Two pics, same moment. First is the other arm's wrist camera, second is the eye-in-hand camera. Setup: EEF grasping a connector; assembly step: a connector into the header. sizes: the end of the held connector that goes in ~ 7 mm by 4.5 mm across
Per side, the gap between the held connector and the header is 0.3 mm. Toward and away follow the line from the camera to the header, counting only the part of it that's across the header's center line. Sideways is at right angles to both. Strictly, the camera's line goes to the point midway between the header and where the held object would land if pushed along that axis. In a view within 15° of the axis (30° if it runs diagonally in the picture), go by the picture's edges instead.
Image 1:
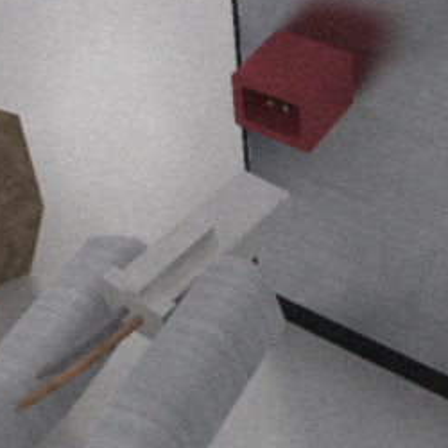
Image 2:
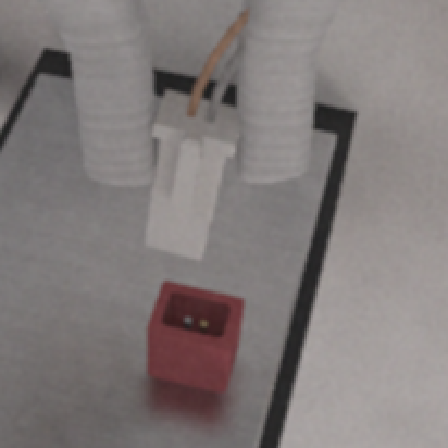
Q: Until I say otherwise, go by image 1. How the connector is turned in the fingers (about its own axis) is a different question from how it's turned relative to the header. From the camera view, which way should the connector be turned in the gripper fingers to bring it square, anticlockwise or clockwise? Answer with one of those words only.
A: anticlockwise

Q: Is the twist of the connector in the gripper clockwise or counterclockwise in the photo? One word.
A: clockwise

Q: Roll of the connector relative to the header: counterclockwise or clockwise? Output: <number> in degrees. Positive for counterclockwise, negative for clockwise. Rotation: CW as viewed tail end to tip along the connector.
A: 1
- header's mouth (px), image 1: [271, 113]
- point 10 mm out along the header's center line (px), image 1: [222, 165]
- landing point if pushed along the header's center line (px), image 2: [174, 277]
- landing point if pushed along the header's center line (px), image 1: [302, 155]

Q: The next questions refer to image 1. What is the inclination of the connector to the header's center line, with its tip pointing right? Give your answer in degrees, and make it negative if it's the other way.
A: 6
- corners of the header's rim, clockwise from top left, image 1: [241, 85], [299, 106], [300, 141], [244, 119]
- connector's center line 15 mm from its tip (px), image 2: [192, 158]

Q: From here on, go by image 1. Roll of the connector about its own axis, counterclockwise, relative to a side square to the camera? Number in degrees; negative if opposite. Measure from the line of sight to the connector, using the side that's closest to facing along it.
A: 35

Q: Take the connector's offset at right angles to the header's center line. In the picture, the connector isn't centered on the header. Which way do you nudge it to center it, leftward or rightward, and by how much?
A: Leftward, 5.8 mm
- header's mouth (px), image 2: [196, 314]
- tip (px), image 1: [267, 194]
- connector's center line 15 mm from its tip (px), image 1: [178, 274]
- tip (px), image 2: [176, 239]

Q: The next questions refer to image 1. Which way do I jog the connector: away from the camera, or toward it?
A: toward

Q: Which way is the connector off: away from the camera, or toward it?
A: away
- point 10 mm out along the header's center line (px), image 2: [200, 263]
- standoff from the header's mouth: 7.4 mm
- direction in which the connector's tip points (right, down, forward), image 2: [-0.15, 0.50, 0.85]

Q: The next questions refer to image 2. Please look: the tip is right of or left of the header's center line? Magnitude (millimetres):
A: 2.9 mm left
